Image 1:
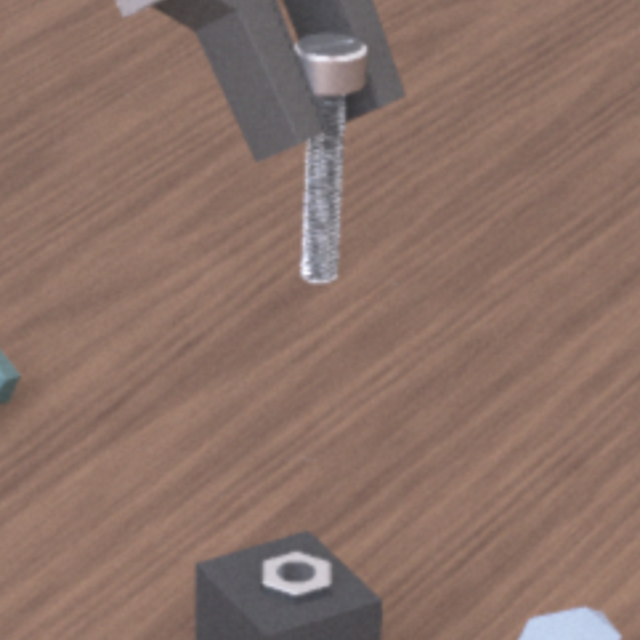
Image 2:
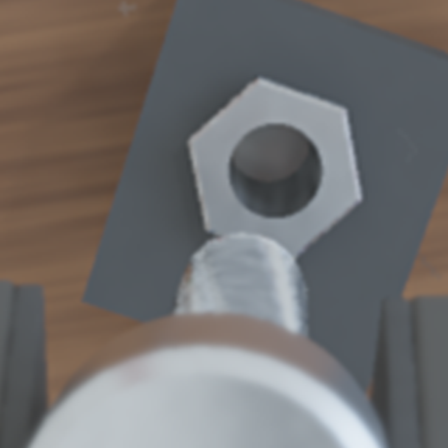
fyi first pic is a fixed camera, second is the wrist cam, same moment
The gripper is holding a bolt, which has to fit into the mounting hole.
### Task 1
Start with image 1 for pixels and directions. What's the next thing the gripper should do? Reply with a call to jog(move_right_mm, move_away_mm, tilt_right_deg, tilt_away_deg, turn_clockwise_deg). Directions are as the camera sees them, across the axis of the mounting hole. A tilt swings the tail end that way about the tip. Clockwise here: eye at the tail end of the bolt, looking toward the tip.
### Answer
jog(-3.3, -2.5, -1, -2, 0)
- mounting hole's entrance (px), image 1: (296, 571)
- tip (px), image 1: (319, 276)
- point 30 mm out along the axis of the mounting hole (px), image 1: (299, 459)
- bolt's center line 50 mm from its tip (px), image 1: (329, 50)
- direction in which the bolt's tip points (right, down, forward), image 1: [0.01, 0.82, 0.57]
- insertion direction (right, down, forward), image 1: [0.03, 0.80, 0.60]
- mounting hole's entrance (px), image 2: (275, 171)
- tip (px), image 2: (243, 293)
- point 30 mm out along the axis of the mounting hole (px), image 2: (285, 213)
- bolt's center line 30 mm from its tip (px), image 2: (224, 410)
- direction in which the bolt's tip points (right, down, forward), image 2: [0.02, -0.31, 0.95]
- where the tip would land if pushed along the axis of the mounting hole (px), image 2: (234, 161)
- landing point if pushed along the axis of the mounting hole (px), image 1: (310, 566)
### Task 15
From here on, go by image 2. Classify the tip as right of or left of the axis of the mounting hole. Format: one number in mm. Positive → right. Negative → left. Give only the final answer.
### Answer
-4.0
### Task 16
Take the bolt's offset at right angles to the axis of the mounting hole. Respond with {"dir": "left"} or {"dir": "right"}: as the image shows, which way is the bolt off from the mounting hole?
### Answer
{"dir": "left"}
